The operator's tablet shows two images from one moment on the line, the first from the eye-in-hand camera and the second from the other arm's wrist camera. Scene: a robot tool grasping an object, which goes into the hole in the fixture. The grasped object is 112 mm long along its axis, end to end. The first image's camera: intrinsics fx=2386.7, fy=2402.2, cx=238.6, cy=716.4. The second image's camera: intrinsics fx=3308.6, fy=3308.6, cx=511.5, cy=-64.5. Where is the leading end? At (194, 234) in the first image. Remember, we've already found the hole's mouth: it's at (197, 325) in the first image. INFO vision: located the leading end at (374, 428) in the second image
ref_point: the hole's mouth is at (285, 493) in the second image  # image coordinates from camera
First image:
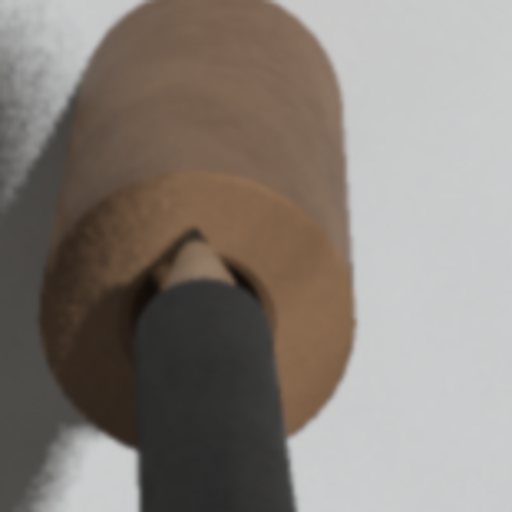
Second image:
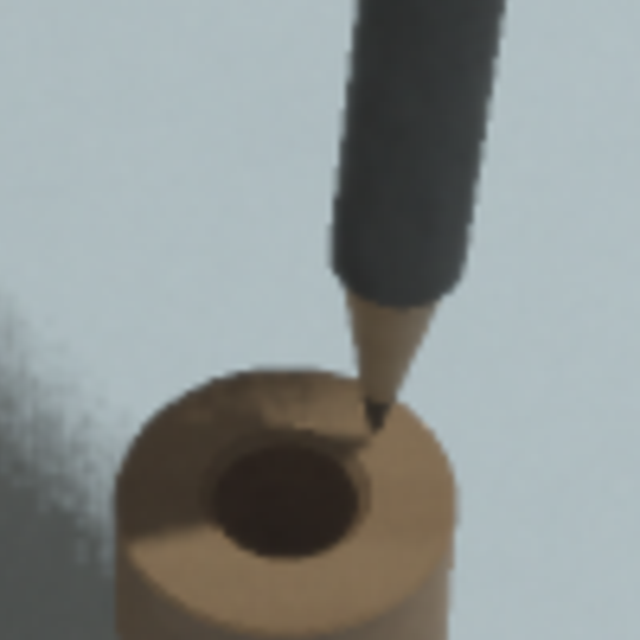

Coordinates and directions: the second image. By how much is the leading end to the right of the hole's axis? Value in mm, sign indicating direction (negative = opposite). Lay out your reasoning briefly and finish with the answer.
Leading end at (374, 428), hole at (285, 493)
Gap along the axis ≈ 1.4 mm
Pushed straight in, it lands at (374, 440)
Its miss has a component of 86.2 px to the right
Scale that way ≈ 12.97 px/mm
Offset = 86.2 / 12.97 = 6.6 mm
=> +6.6

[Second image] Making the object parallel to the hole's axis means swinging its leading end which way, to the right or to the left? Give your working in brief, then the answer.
Leading end at (374, 428)
30 mm back along its center line: (409, 167)
If it were straight, that would be at (388, 155)
The difference has a component of 21.2 px to the right
At about 13.99 px/mm, that's 21.2 / 13.99 = 1.5 mm
Its tail end leans asin(1.5 / 30) = 3° that way, so its leading end points to the left
=> right

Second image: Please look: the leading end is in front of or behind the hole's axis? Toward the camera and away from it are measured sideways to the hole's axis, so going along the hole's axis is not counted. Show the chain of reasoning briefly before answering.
The second image: leading end at (374, 428), hole at (285, 493)
The first image: leading end at (194, 234), hole at (197, 325)
Let g be the gap along the axis, d the offset away from the second image's camera, and s the offset to the right in the second image
s ≈ 6.6 mm
In the second image it looks 5.0 mm out along the axis: 0.63 g + 0.78 d - 0.02 s = 5.0
In the first image it looks -7.2 mm out along the axis: 0.43 g - 0.52 d - 0.74 s = -7.2
Solving: g = 1.3 mm, d = 5.5 mm
=> behind

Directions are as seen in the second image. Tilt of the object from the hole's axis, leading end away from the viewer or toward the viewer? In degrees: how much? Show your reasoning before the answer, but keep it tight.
If it were straight, the object would be seen about 40° from end-on
It's seen about 38° from end-on
Its tail end leans 40 - 38 = 2° toward the viewer, so its leading end points away from the viewer
=> away, 2°
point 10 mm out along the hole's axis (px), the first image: (193, 380)
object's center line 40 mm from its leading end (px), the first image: (214, 469)
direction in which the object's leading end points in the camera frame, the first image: [-0.05, -0.56, 0.83]
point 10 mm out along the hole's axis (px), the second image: (287, 407)
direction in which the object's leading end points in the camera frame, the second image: [-0.11, 0.72, 0.68]
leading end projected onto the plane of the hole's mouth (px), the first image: (195, 226)
